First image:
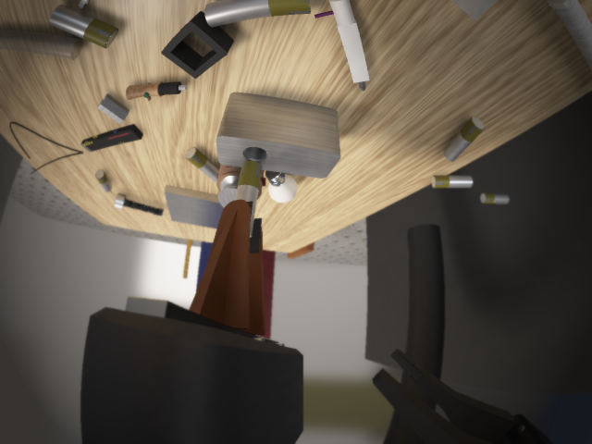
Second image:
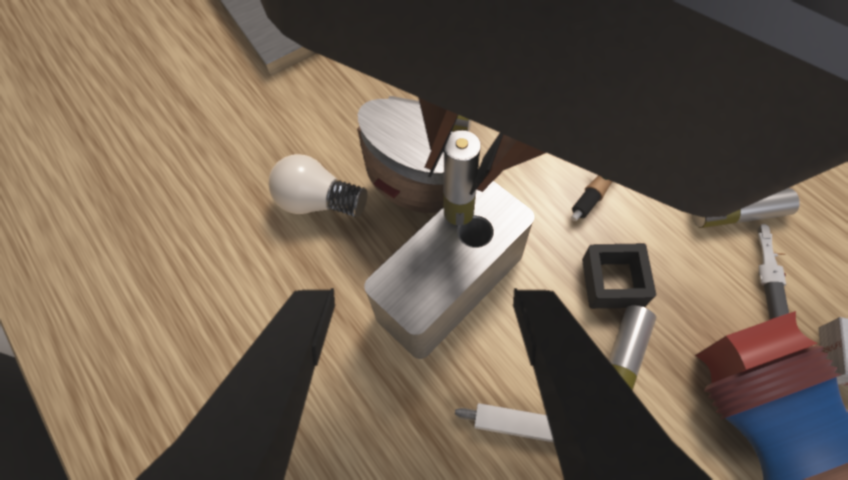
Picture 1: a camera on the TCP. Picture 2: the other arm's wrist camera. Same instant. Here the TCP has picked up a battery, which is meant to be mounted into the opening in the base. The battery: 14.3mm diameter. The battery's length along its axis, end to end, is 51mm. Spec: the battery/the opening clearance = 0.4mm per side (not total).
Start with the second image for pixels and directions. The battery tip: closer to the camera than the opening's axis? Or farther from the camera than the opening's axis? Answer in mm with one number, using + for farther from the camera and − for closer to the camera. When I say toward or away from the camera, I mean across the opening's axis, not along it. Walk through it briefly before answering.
The second image: leading end at (458, 212), opening at (475, 231)
The first image: leading end at (252, 165), opening at (255, 154)
Let g be the gap along the axis, d the offset away from the second image's camera, and s the offset to the right in the second image
s ≈ -8.2 mm
In the second image it looks 8.0 mm out along the axis: 0.46 g + 0.89 d + 0.03 s = 8.0
In the first image it looks 8.2 mm out along the axis: 0.83 g + 0.36 d - 0.43 s = 8.2
Solving: g = 2.1 mm, d = 8.2 mm
=> 8.2
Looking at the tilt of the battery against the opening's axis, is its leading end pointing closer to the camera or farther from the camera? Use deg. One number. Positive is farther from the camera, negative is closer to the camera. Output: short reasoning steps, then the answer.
If it were straight, the battery would be seen about 29° from end-on
It's seen about 31° from end-on
Its tail end leans 31 - 29 = 2° farther from the camera, so its leading end points closer to the camera
=> -2
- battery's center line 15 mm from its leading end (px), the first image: (248, 184)
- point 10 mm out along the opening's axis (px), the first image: (253, 167)
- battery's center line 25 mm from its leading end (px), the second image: (460, 181)
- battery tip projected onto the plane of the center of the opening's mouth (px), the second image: (458, 214)
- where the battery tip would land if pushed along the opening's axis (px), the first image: (252, 163)
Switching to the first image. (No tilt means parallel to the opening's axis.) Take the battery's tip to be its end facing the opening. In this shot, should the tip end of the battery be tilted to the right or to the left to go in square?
It should be tilted to the left.
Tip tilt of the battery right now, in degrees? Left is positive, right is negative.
-2°
